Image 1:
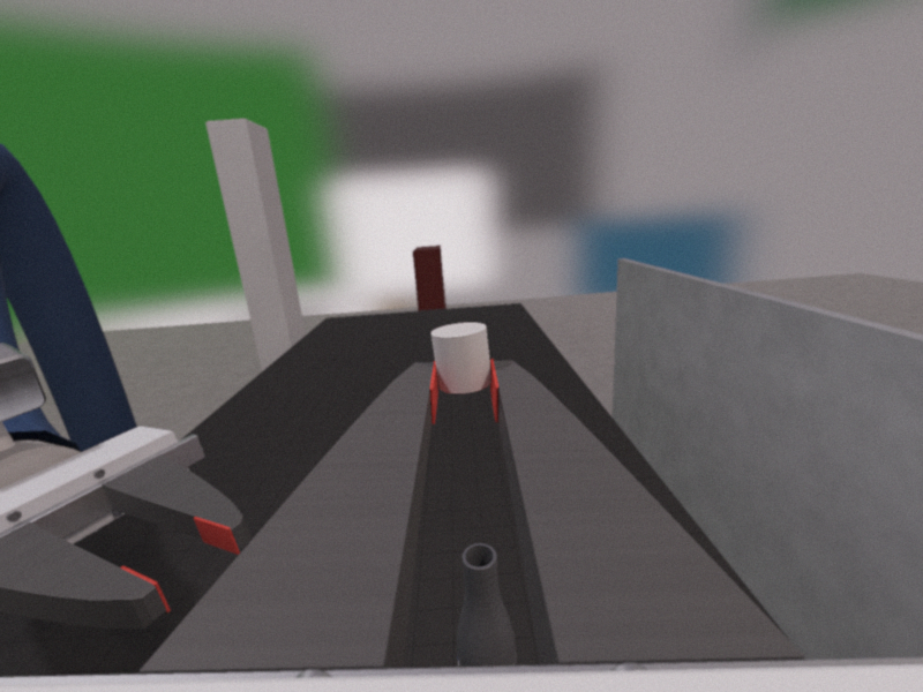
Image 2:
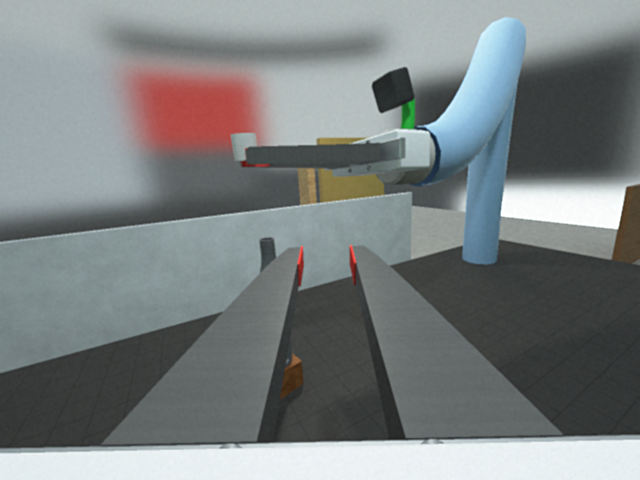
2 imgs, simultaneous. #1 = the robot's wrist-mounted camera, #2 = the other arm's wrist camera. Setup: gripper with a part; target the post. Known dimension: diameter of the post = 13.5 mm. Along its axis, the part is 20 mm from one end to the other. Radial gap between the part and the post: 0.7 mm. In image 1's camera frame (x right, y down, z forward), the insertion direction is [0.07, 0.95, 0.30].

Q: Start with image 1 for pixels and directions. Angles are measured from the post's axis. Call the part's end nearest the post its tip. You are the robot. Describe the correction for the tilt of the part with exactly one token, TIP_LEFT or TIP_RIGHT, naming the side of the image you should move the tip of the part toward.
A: TIP_LEFT
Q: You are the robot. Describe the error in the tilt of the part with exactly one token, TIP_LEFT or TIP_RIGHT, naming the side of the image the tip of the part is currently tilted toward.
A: TIP_RIGHT
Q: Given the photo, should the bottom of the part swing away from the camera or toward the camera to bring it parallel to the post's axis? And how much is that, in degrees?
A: away, 2°
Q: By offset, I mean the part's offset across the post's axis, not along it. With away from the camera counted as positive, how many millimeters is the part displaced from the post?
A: 9.2 mm
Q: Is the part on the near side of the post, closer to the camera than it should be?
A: No
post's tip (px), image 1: [479, 555]
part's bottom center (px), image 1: [465, 383]
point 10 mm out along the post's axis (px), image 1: [477, 534]
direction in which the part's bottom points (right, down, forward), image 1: [0.12, 0.96, 0.27]
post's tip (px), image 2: [266, 238]
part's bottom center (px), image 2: [246, 160]
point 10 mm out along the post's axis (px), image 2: [265, 228]
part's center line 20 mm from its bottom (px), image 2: [243, 134]
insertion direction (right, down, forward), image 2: [0.06, 0.97, 0.24]
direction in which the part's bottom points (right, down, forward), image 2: [0.06, 0.95, 0.29]
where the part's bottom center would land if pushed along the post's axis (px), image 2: [256, 240]
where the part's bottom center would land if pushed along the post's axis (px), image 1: [477, 538]
